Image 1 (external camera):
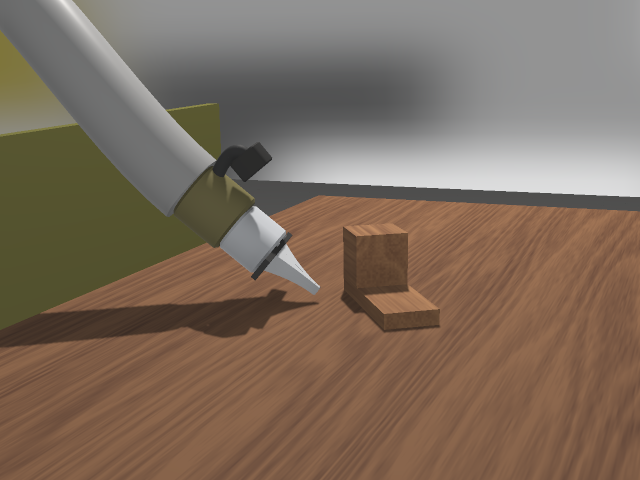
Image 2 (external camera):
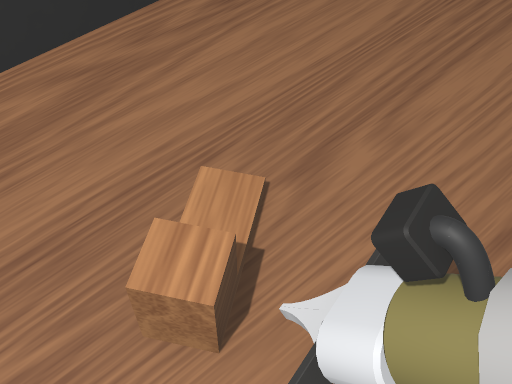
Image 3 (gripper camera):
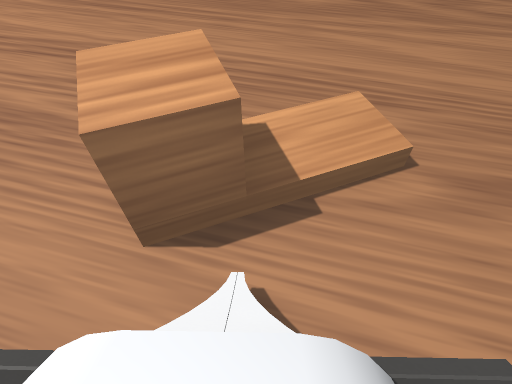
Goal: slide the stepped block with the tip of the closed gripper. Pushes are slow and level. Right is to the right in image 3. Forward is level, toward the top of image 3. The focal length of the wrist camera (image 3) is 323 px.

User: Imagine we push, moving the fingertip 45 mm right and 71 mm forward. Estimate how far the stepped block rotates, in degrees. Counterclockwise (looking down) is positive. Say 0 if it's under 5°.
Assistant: 11
